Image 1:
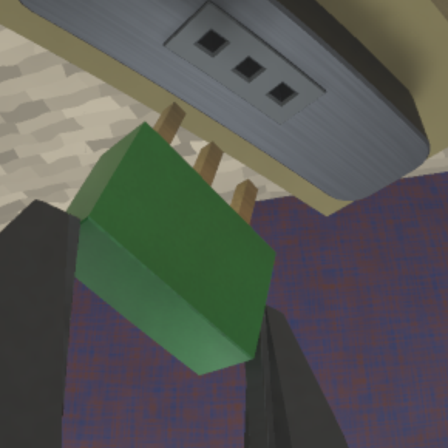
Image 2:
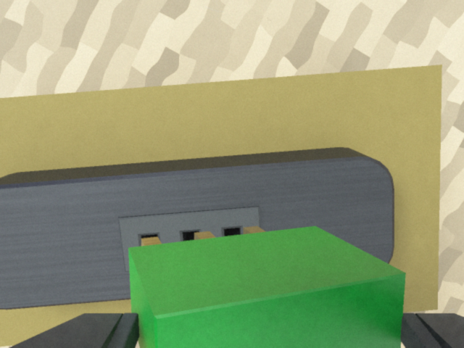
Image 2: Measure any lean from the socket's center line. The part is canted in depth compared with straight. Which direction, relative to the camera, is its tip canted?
Away from the camera
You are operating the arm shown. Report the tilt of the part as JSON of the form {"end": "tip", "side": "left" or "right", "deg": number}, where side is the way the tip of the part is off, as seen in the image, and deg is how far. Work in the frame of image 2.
{"end": "tip", "side": "left", "deg": 18}
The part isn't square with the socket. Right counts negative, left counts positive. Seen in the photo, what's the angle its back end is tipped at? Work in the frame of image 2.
-18°
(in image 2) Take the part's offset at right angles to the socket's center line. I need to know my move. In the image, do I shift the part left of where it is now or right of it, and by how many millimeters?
Left of it, 2.7 mm
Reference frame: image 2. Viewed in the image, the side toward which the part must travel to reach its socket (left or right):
Left
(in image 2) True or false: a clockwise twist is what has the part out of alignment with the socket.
True
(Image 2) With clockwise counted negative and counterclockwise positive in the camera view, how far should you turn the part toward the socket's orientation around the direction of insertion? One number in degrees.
+4°
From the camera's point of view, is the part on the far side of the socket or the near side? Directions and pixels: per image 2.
The near side
